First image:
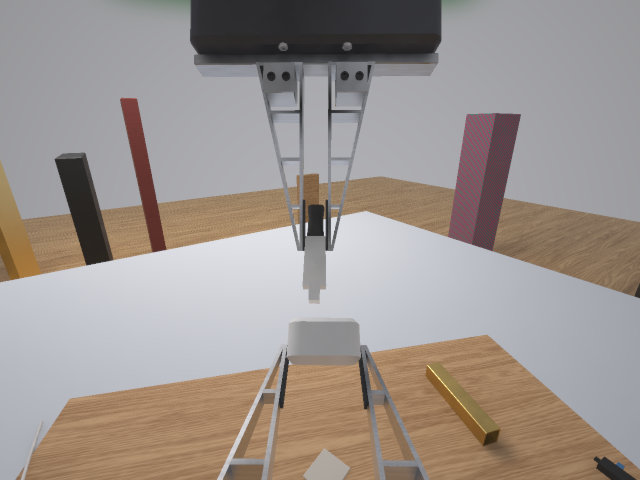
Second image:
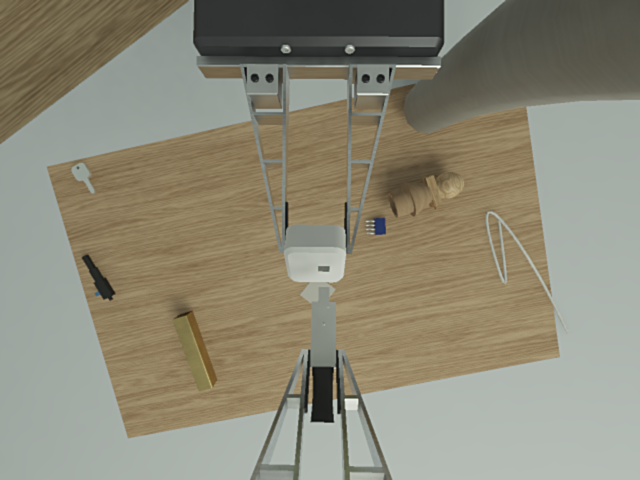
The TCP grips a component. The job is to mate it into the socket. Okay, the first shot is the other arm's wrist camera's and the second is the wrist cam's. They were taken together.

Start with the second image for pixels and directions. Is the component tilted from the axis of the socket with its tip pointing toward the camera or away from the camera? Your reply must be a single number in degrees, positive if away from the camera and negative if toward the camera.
-4
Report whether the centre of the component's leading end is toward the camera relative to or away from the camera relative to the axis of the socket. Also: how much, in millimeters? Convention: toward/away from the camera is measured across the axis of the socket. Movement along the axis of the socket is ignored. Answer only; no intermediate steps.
0.0 mm
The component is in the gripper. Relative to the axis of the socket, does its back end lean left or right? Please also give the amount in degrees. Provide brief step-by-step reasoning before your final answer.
Tip at [324, 289]
50 mm back along its center line: [322, 397]
If it were straight, that would be at [322, 396]
The difference has a component of 0.1 px left
At about 2.33 px/mm, that's 0.1 / 2.33 = 0.0 mm
Its back end leans asin(0.0 / 50) = 0° that way
Answer: 0°
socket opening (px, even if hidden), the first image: [314, 325]
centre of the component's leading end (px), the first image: [314, 301]
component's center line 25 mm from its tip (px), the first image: [315, 258]
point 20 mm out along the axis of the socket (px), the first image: [314, 286]
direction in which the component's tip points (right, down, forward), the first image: [-0.01, 0.84, -0.54]
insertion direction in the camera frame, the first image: [-0.01, 0.88, -0.47]
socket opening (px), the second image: [323, 268]
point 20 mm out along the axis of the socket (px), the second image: [323, 303]
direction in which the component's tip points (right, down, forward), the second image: [0.02, -0.86, 0.51]
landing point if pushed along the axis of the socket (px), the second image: [324, 268]
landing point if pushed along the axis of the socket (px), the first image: [313, 325]
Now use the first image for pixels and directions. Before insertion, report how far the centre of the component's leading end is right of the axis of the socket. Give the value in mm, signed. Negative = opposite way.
-0.2
